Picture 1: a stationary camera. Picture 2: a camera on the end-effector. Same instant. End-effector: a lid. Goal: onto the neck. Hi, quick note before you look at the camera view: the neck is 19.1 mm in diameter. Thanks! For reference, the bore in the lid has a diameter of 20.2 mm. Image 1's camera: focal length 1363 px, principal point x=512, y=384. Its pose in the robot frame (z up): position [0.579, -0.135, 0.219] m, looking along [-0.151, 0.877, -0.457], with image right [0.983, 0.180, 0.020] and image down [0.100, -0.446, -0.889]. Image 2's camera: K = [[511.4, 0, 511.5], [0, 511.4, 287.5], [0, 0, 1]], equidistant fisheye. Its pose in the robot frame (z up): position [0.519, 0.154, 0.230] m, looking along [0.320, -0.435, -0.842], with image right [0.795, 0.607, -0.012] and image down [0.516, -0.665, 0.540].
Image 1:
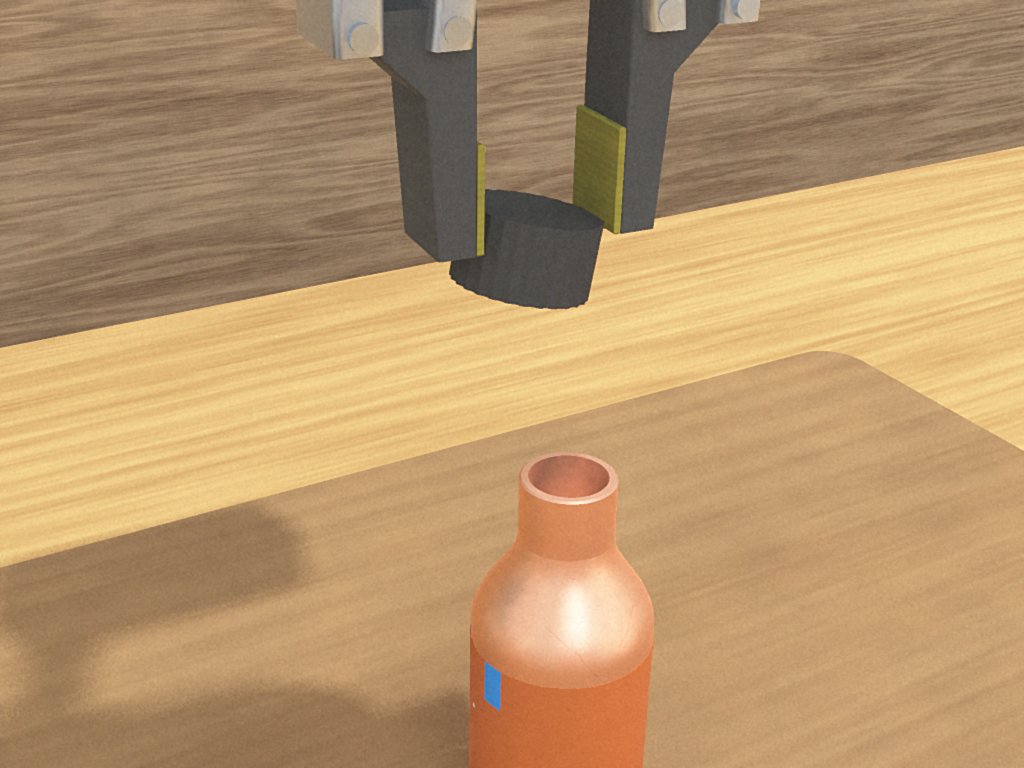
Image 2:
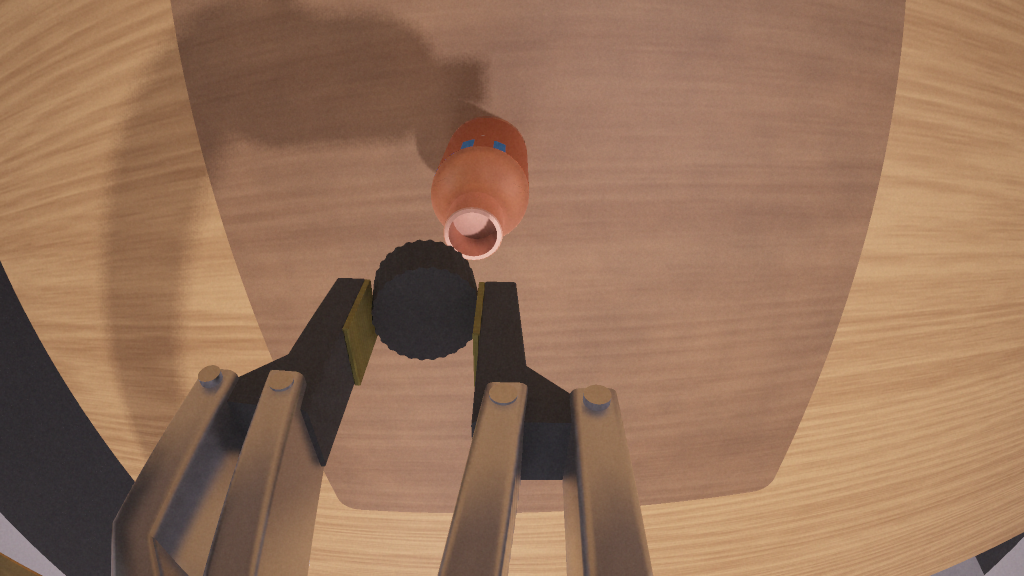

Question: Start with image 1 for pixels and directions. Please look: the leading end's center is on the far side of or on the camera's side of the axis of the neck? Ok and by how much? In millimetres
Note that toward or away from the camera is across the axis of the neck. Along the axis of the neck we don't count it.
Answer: Far side, 0.5 mm

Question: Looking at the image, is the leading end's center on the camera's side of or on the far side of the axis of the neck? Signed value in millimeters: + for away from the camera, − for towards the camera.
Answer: 0.5

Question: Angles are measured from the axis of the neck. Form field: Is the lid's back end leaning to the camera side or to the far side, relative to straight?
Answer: The back end leans 7° to the far side.

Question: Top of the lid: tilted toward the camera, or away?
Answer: Away

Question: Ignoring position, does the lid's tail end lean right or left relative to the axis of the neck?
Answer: Right

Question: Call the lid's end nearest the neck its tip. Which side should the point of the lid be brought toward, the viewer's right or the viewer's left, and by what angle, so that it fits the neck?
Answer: The viewer's right, 9°

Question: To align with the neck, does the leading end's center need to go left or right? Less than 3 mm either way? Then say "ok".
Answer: Right

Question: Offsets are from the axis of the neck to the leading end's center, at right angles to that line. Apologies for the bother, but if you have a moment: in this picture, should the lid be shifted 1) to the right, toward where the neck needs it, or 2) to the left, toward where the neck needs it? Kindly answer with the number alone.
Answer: 1
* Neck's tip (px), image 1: x=568, y=476
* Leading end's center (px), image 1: x=518, y=285
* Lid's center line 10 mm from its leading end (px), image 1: x=529, y=231
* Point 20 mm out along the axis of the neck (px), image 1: x=573, y=382
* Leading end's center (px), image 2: x=424, y=285
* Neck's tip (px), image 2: x=472, y=234
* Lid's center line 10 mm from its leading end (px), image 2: x=426, y=306
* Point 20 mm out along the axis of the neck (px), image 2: x=467, y=266
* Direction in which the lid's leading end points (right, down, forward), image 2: [-0.19, -0.50, 0.84]
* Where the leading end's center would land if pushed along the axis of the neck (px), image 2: x=443, y=219
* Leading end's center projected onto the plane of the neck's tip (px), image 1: x=514, y=472

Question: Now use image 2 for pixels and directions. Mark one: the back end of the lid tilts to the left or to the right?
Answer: right
